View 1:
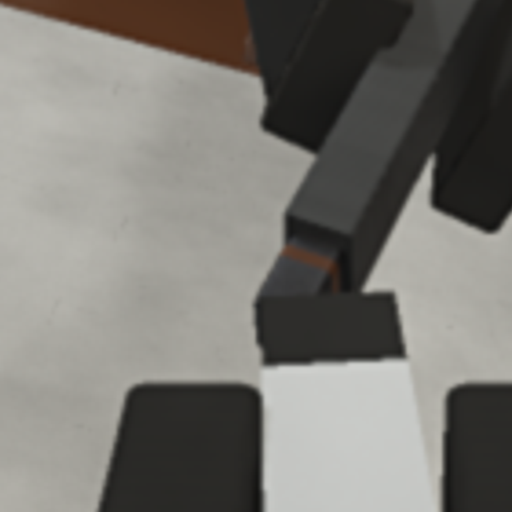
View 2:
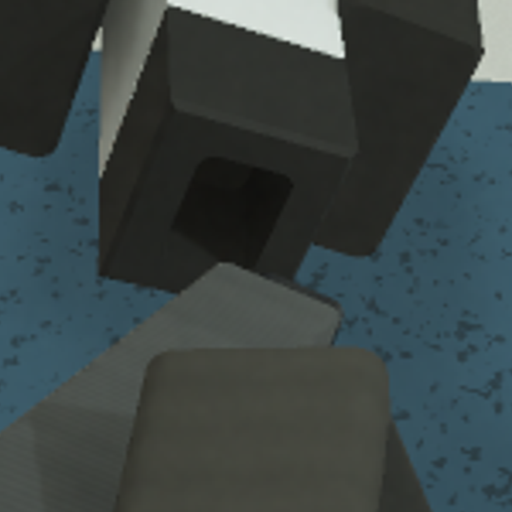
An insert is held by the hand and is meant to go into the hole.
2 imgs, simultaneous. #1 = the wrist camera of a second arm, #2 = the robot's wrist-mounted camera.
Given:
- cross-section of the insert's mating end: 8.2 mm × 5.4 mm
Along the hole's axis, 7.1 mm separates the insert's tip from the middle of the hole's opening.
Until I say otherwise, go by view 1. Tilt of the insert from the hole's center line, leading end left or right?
left
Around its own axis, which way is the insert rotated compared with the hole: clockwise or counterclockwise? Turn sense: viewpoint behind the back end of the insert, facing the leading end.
counterclockwise
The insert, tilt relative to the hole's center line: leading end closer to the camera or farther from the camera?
farther
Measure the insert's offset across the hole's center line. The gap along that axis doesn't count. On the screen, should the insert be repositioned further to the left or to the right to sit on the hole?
It should be repositioned further to the right.
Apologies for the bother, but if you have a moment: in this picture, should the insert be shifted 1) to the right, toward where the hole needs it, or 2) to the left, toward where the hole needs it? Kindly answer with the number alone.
1
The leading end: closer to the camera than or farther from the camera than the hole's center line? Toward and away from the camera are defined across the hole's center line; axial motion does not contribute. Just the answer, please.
farther
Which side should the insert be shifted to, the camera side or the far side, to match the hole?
The camera side, 2.4 mm.
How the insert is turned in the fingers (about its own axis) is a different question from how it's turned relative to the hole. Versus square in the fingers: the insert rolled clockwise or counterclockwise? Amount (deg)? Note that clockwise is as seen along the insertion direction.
clockwise, 23°
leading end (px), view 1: (280, 334)
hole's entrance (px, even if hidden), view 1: (328, 358)
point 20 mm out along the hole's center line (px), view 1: (316, 231)
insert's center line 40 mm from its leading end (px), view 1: (438, 43)
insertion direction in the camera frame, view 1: [0.08, 0.52, -0.85]
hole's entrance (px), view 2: (226, 219)
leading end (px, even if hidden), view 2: (282, 348)
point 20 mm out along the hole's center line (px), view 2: (243, 484)
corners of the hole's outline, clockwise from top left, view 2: (202, 152), (298, 178), (248, 280), (156, 259)
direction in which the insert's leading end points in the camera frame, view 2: [0.11, -0.32, 0.94]
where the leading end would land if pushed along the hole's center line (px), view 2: (274, 264)
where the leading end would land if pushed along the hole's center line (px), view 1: (283, 384)
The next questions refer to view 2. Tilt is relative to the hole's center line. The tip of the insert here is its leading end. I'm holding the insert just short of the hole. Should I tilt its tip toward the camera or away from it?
Toward the camera.
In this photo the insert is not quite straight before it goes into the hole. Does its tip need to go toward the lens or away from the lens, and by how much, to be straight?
Toward the lens, 30°
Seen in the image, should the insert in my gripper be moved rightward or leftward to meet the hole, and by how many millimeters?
Leftward, 2.6 mm
